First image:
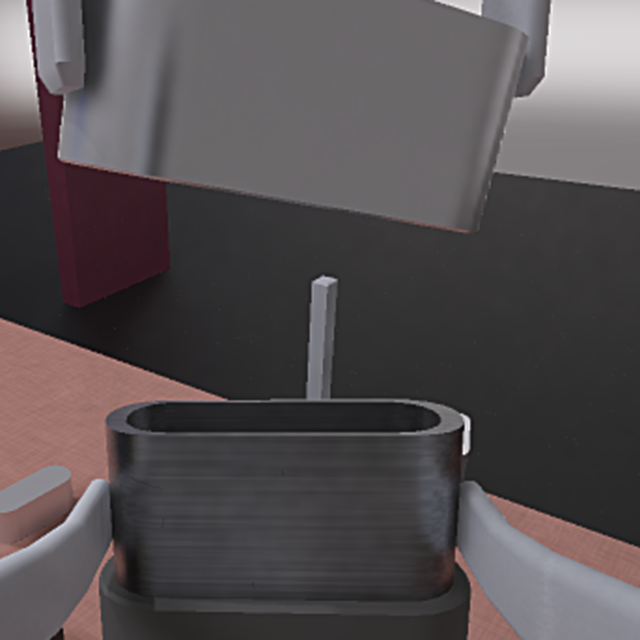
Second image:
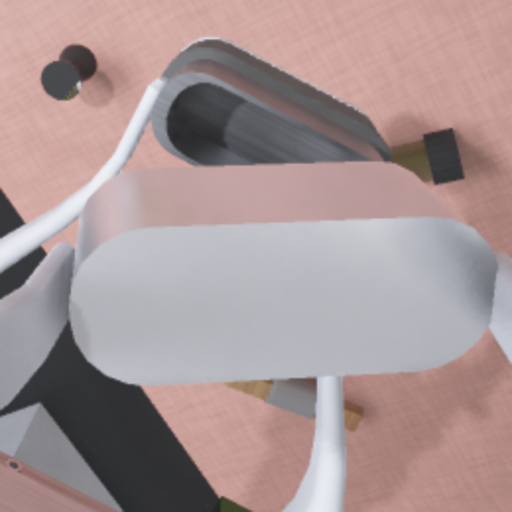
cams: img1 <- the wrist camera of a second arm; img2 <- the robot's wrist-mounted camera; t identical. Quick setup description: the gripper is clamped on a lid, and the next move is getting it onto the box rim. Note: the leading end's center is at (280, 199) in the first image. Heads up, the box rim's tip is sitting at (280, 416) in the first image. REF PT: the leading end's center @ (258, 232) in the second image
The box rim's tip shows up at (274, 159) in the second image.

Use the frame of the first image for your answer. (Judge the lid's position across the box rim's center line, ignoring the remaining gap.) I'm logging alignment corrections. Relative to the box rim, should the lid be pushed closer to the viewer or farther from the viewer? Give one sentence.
It should be pushed farther from the viewer.
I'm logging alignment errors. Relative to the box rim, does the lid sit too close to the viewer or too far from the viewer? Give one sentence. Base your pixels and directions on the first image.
It sits too close to the viewer.
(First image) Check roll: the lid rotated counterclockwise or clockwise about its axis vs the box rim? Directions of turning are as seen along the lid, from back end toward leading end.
Counterclockwise
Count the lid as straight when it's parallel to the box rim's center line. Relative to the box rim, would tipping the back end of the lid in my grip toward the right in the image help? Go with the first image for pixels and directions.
No
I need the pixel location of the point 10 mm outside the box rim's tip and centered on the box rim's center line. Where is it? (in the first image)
(281, 347)
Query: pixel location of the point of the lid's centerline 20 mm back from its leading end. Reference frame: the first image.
(314, 24)
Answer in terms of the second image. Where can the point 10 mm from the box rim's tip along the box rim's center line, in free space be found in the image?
(275, 171)
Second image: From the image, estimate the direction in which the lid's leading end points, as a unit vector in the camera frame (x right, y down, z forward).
[-0.08, -0.31, 0.95]
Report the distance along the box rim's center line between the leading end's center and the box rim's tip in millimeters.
29.9 mm
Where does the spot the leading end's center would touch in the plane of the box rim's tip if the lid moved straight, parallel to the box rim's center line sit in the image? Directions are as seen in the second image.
(259, 184)
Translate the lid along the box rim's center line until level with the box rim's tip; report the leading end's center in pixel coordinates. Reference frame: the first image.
(280, 428)
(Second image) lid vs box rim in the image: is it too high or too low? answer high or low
low
